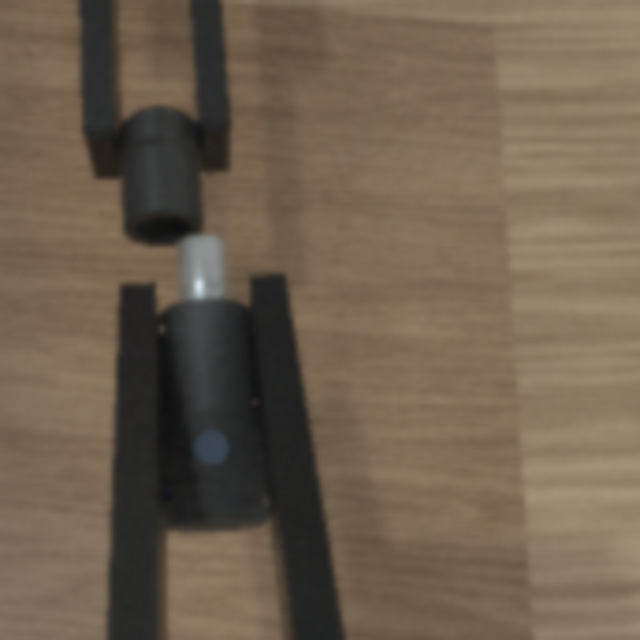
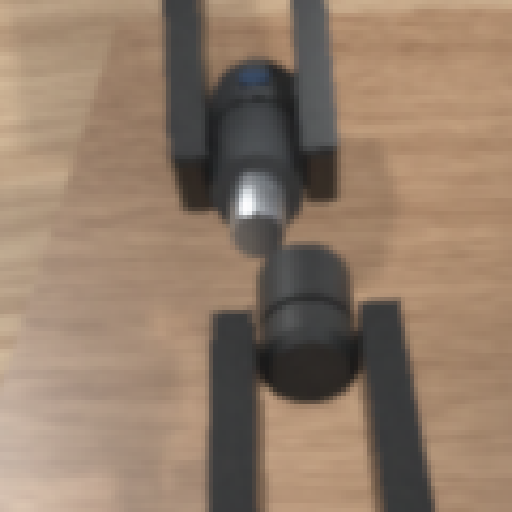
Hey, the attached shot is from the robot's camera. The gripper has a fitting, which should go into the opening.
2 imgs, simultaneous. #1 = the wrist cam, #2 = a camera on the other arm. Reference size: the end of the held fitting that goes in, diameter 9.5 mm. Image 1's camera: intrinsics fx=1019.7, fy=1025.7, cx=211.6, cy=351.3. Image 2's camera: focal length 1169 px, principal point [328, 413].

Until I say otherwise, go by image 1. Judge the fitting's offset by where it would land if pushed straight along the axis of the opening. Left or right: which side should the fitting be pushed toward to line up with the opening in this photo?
left
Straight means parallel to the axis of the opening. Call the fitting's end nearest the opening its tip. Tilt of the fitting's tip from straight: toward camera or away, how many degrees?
Toward, 3°
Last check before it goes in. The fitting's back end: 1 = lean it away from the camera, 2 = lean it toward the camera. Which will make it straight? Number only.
2
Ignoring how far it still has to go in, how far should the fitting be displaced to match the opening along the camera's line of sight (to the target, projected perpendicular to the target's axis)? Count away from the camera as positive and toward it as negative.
+5.7 mm
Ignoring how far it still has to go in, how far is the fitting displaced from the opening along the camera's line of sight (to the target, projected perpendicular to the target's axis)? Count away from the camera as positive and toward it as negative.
-5.7 mm
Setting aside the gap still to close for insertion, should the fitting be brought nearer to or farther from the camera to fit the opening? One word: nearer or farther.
farther
